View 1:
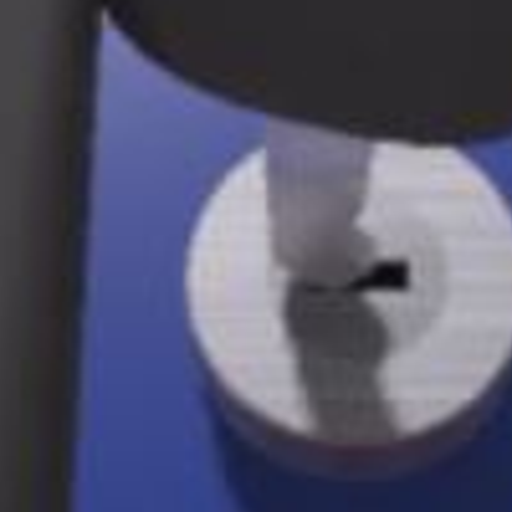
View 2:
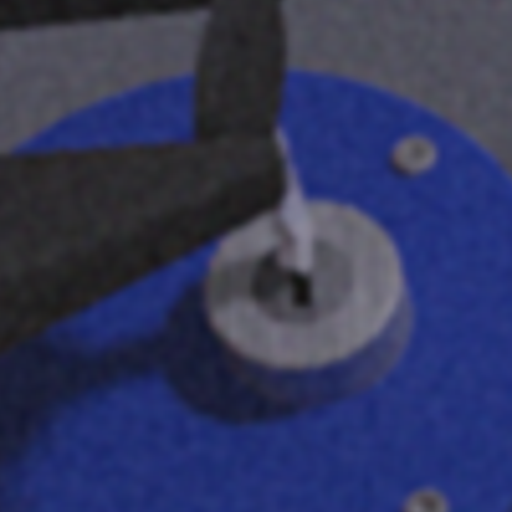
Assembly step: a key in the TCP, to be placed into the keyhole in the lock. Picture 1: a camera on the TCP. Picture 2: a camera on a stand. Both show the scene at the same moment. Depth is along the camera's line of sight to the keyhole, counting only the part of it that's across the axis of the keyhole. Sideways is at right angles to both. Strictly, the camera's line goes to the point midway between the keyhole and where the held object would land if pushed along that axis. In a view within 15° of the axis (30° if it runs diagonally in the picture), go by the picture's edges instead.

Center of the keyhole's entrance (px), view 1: (357, 274)
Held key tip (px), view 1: (325, 272)
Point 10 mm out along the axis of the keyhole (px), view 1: (359, 225)
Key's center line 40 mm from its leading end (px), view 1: (325, 29)
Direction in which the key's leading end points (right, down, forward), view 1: [0.00, 0.47, 0.88]
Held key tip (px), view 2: (301, 266)
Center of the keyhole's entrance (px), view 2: (301, 281)
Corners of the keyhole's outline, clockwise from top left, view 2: (291, 257), (311, 255), (312, 306), (292, 308)
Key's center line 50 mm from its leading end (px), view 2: (229, 50)
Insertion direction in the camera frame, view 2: [0.01, 0.44, 0.90]
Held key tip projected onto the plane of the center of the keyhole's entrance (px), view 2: (302, 266)
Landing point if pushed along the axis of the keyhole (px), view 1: (325, 273)
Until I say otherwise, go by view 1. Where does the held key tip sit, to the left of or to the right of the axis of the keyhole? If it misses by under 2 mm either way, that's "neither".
Left
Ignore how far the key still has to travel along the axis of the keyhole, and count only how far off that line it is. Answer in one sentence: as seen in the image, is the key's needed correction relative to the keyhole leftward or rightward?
Its needed correction is rightward.
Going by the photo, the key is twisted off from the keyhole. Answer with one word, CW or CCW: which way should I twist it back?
CCW
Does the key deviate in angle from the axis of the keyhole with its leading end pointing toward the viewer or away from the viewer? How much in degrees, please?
0°
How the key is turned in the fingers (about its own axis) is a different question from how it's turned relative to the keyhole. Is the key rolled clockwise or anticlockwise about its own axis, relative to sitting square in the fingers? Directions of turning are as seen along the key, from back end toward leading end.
Clockwise
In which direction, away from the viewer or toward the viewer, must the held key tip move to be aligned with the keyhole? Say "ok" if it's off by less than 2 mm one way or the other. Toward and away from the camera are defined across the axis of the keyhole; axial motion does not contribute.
ok
